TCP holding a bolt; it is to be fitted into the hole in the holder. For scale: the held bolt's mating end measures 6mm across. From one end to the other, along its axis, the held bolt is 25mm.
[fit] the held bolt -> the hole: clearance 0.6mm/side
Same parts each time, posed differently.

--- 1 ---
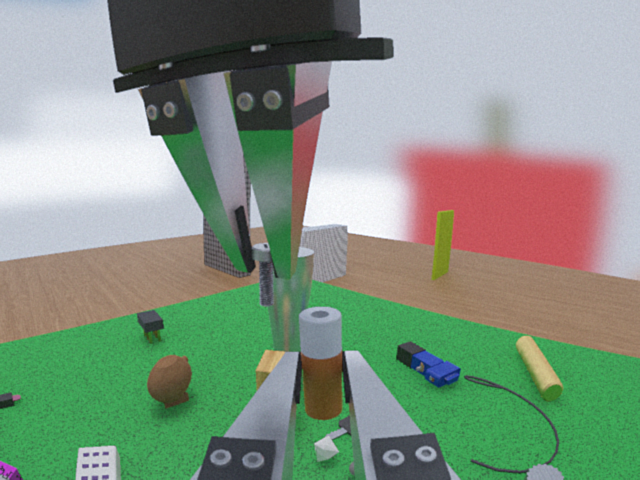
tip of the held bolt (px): (266, 304)
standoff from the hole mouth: 0 mm

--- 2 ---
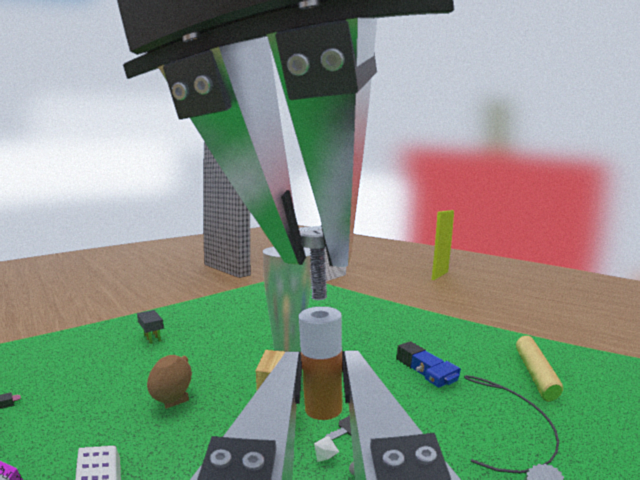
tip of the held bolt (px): (319, 297)
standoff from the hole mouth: 7 mm

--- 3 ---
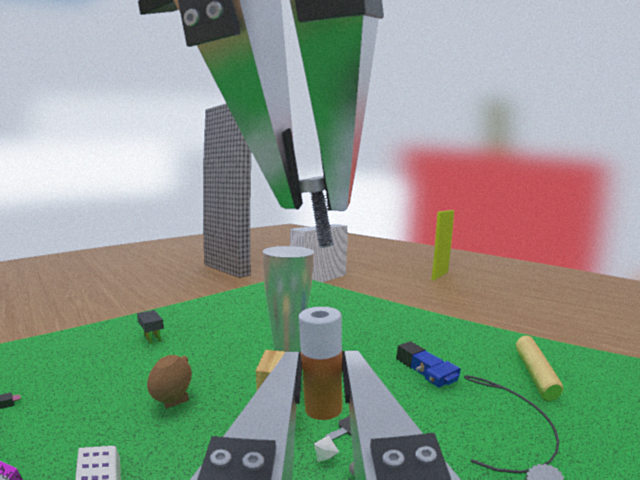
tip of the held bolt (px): (326, 245)
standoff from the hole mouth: 27 mm

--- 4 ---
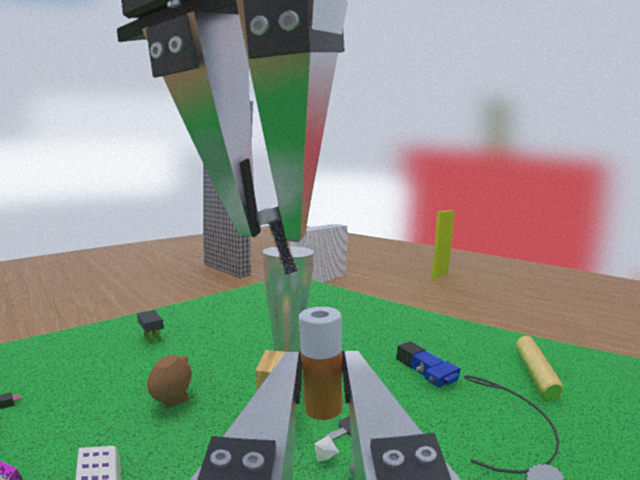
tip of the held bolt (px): (291, 273)
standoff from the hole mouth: 17 mm

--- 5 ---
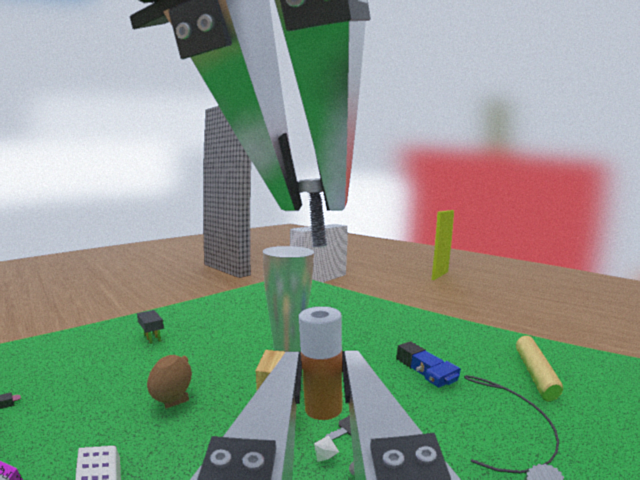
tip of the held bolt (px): (319, 246)
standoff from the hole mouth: 26 mm

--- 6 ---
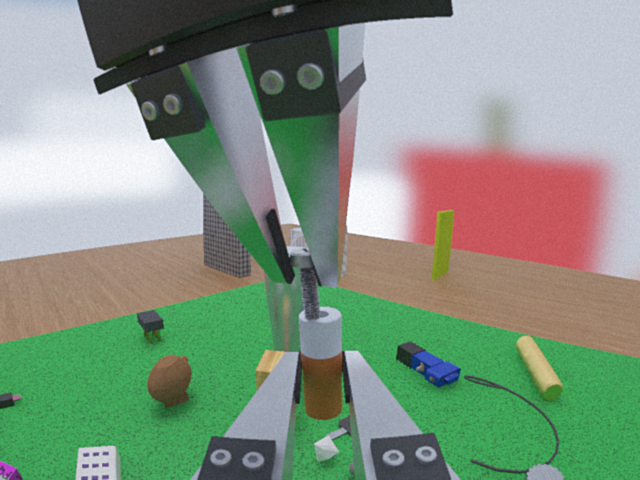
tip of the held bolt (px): (312, 317)
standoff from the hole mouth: 2 mm

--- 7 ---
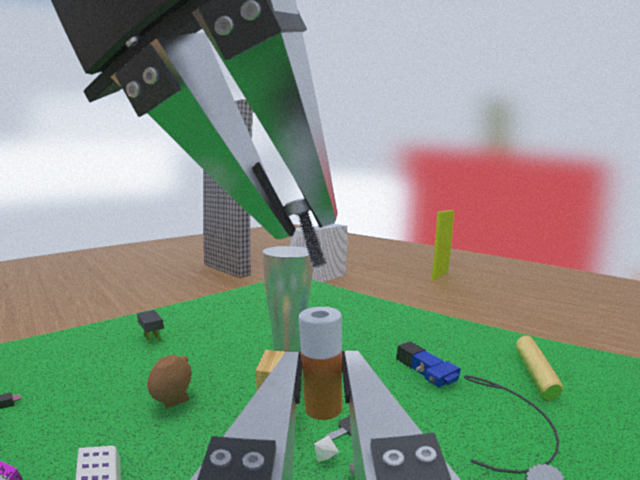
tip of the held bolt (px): (319, 265)
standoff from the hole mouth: 20 mm

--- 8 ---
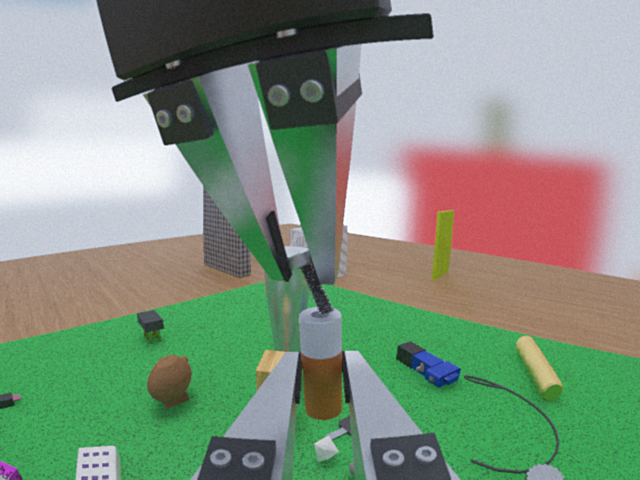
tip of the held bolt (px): (327, 313)
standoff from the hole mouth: 1 mm
